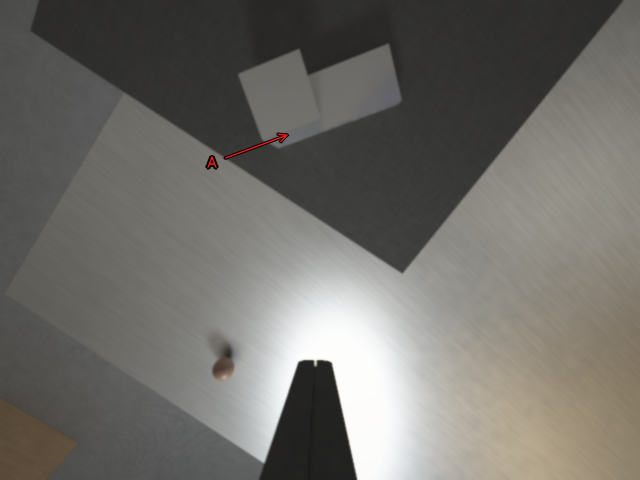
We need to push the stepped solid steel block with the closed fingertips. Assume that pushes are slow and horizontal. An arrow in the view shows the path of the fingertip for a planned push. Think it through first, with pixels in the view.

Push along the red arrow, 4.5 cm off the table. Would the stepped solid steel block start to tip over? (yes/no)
Center of mass: (305, 103)
Path: (225, 158) to (286, 135)
The push is 4.5 cm up, and the edge of the base is 7.8 cm past the center of mass.
Tipping takes table friction over about 1.7, and most tables have less.
Answer: no
